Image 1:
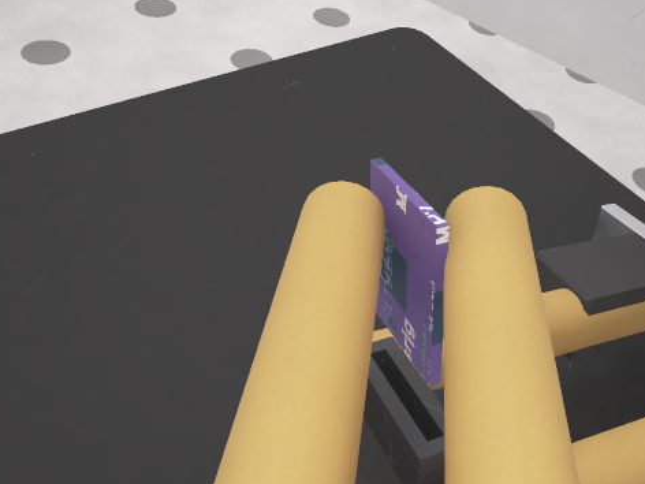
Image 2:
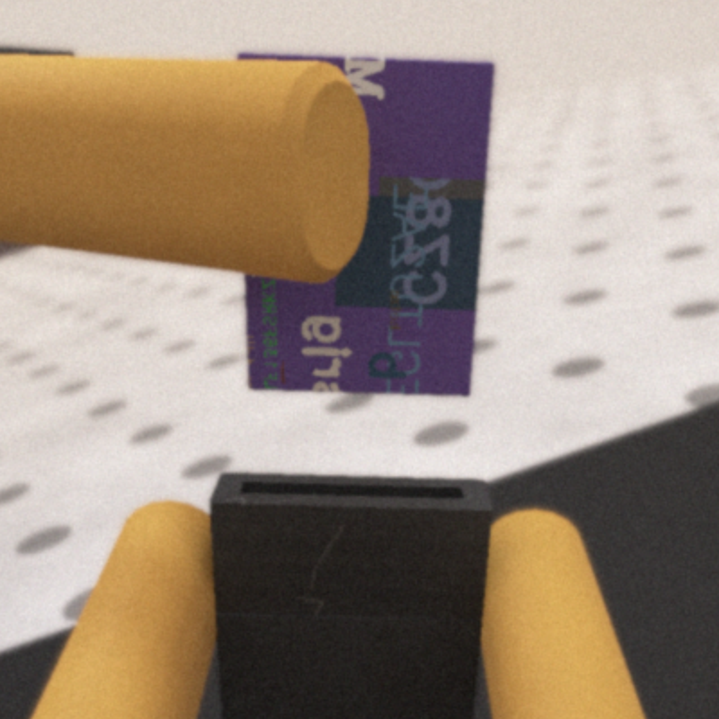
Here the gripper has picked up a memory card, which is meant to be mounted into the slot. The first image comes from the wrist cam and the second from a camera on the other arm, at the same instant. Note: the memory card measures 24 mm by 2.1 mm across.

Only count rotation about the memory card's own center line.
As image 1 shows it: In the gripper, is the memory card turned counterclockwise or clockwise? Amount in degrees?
counterclockwise, 28 degrees
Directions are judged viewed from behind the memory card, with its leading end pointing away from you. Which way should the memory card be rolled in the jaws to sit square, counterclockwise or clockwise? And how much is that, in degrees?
clockwise, 28 degrees
